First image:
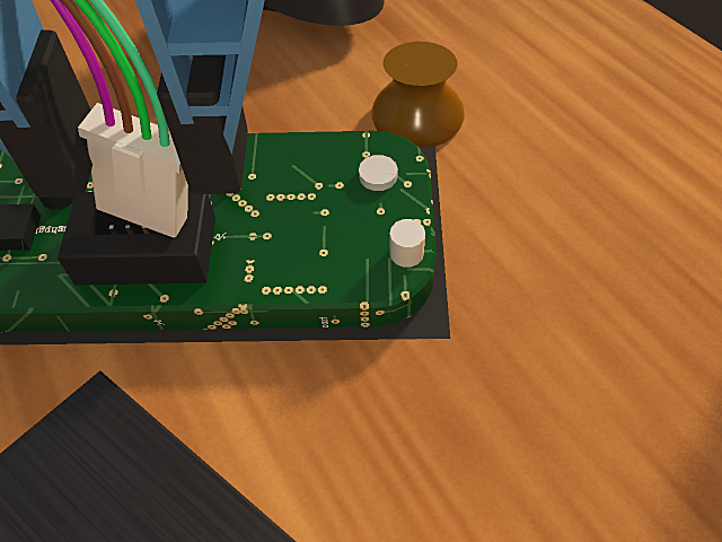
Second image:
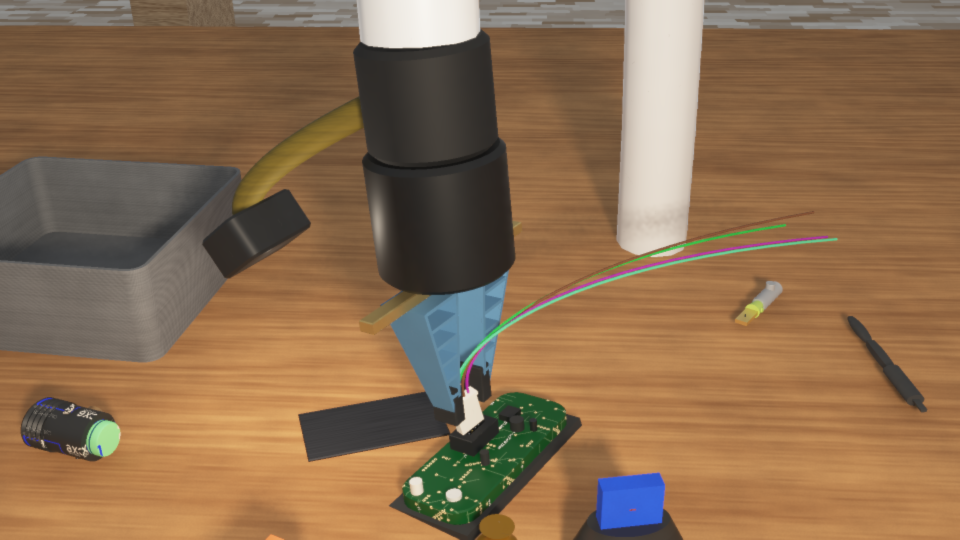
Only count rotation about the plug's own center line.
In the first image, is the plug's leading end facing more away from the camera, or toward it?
Away
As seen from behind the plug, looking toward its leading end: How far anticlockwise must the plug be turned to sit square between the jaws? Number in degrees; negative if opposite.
16.7
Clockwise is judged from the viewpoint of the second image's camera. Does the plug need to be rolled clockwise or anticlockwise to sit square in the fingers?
Anticlockwise
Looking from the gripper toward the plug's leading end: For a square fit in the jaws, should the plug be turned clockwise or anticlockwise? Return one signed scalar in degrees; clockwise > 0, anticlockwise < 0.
-16.7
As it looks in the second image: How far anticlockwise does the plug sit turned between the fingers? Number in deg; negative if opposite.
-16.7
